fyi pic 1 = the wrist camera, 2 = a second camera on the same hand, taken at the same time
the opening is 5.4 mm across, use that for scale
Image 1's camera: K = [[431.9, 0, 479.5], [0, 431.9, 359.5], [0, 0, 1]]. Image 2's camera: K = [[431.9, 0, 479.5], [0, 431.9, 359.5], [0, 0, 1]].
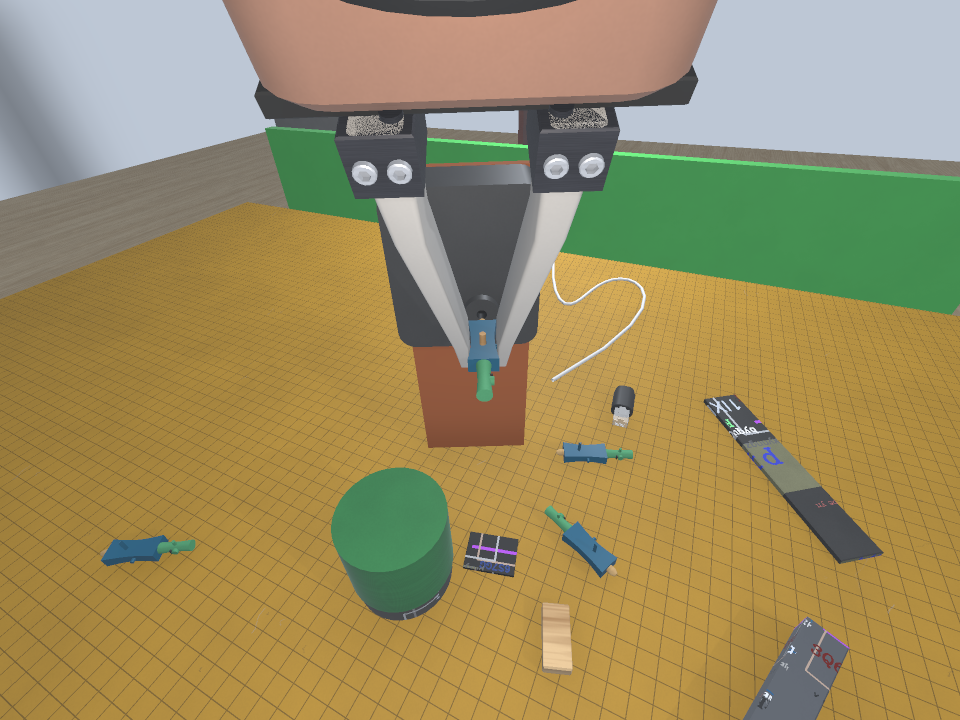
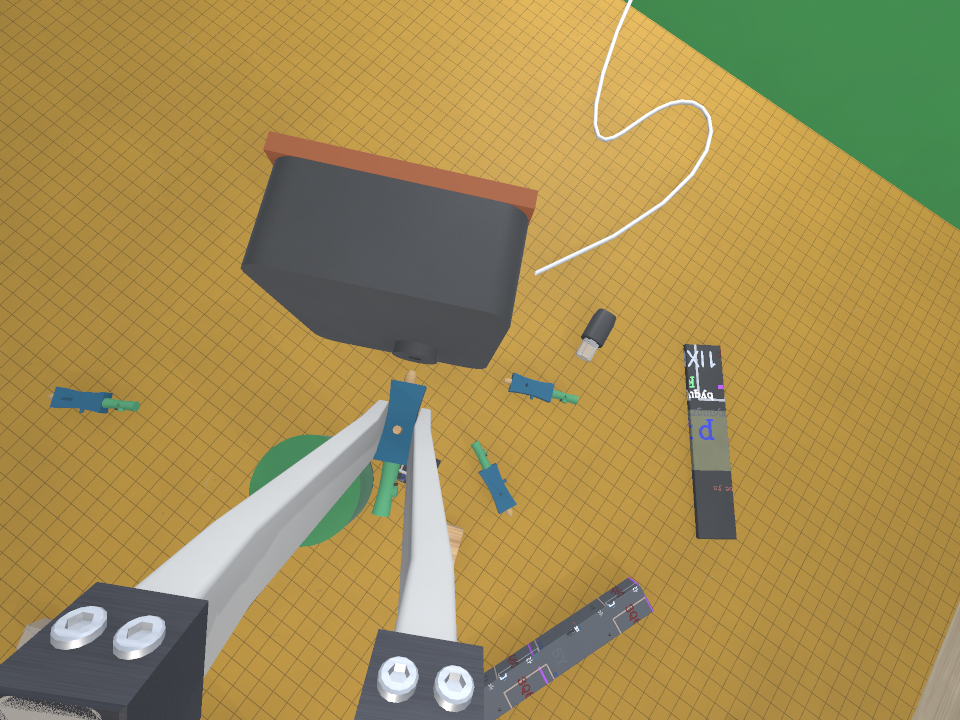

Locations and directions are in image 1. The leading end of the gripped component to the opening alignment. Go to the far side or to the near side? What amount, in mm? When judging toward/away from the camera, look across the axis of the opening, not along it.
0.0 mm
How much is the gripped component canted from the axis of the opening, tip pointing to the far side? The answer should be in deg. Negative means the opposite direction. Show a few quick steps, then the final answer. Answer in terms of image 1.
If it were straight, the gripped component would be seen about 33° from end-on
It's seen about 33° from end-on
Its tail end leans 33 - 33 = 0°
Final answer: 0
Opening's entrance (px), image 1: (481, 314)
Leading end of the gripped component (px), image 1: (482, 320)
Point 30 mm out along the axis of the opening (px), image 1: (482, 349)
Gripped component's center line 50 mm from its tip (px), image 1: (484, 385)
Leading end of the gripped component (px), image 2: (412, 370)
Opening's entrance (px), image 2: (414, 358)
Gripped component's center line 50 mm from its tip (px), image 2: (384, 497)
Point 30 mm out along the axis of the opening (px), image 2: (398, 431)
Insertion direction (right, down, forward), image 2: [0.18, -0.96, 0.20]
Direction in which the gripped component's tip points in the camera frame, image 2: [0.18, -0.96, 0.20]
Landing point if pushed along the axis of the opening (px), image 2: (414, 358)
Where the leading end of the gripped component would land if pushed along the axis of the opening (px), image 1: (481, 314)
